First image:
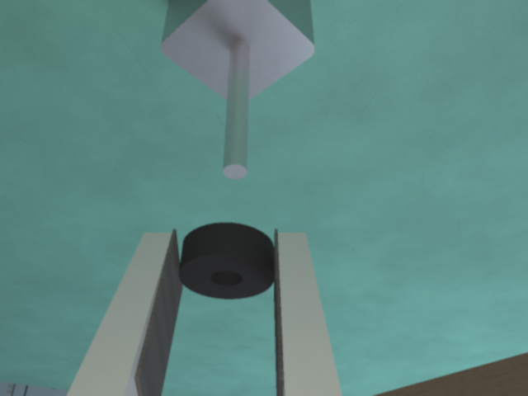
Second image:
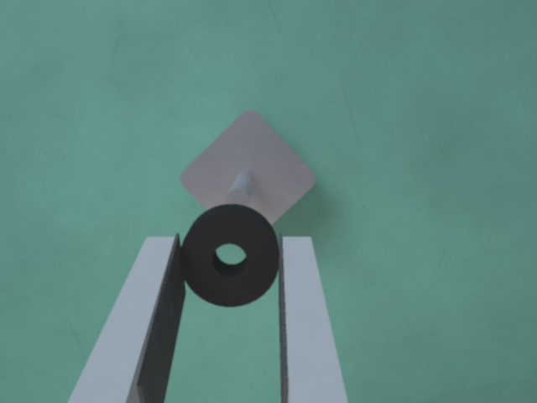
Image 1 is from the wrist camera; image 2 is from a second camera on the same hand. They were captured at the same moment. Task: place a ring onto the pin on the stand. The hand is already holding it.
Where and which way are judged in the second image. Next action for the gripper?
Tilt the ring's back end 3 degrees up in the image, pivoting on its leading end. Shift the ring 6.7 mm up in the image. Then guide it straight on.
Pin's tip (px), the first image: x=235, y=171
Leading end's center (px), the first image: x=228, y=247
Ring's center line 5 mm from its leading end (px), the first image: x=227, y=266
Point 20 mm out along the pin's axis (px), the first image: x=232, y=238
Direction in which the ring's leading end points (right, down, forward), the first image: [0.01, -0.80, 0.60]
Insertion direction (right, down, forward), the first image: [0.00, -0.83, 0.56]
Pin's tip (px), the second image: x=237, y=200
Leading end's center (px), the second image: x=231, y=249
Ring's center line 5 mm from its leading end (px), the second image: x=230, y=256
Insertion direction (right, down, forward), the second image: [0.00, -0.15, 0.99]
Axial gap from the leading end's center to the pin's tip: 26.1 mm
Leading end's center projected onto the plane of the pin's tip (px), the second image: x=238, y=225
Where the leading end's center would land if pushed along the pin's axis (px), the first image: x=232, y=155
